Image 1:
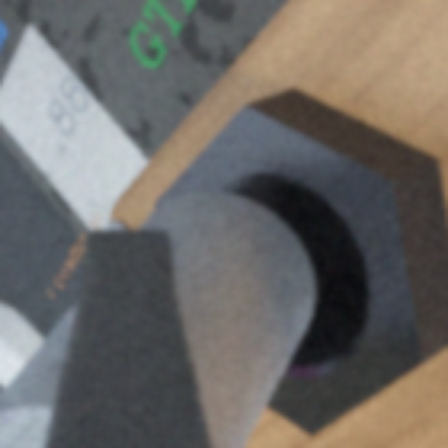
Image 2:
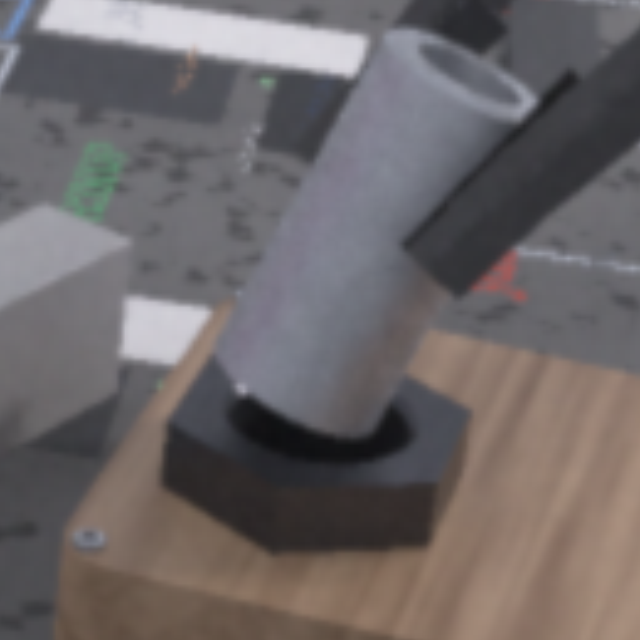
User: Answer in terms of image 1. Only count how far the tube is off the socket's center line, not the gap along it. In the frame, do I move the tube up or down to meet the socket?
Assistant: down

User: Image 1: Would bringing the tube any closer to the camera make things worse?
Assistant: No

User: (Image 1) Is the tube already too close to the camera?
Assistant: No

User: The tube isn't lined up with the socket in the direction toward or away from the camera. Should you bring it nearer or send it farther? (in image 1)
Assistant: Nearer

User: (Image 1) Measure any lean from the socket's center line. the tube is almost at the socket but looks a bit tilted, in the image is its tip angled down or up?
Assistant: its tip is angled up.

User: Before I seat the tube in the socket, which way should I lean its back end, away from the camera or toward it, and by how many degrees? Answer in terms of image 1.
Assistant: Away from the camera, by 15 degrees.

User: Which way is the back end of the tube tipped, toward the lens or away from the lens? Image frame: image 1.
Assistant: Toward the lens

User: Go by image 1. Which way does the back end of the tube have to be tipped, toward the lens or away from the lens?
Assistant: Away from the lens
